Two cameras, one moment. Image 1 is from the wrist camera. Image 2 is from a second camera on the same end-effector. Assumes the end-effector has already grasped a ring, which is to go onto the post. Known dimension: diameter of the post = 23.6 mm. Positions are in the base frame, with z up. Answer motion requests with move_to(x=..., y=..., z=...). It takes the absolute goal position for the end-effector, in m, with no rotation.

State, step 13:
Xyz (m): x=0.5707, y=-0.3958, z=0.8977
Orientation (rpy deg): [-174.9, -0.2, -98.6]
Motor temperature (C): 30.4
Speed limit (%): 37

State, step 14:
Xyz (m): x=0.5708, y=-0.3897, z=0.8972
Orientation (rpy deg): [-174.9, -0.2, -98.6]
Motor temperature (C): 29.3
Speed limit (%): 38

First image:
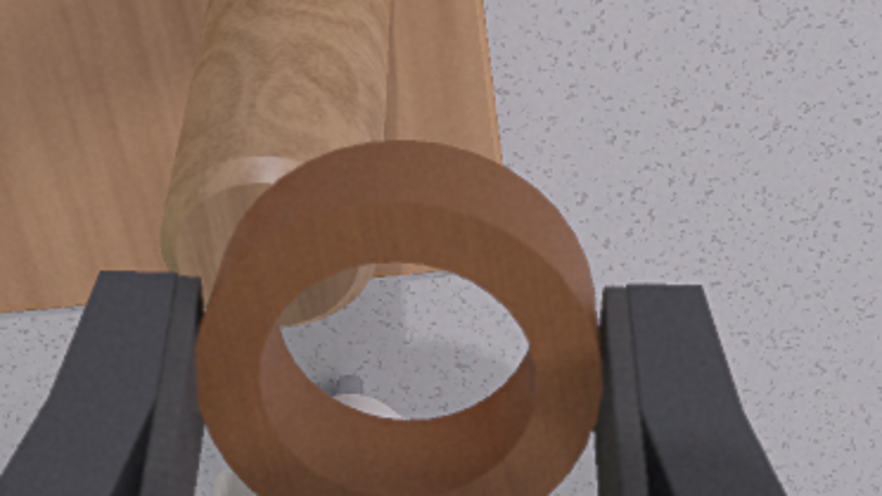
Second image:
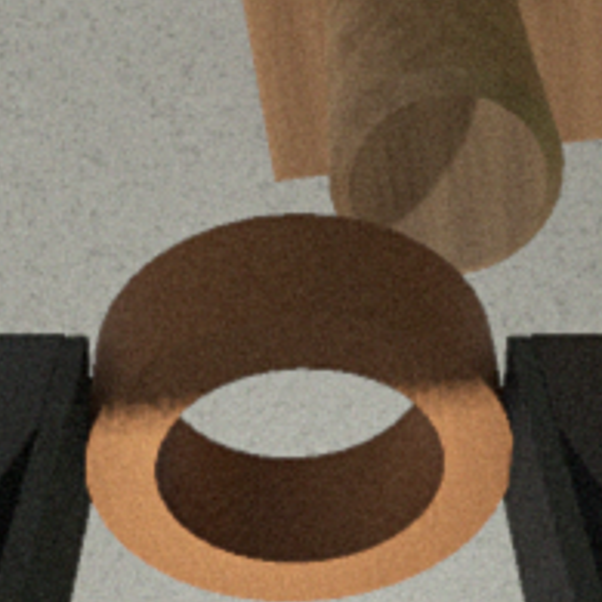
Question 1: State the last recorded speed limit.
38%
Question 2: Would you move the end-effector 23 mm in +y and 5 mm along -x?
move_to(x=0.5658, y=-0.3667, z=0.8972)
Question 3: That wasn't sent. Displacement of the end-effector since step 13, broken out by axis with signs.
x=0.0001, y=0.0061, z=-0.0005
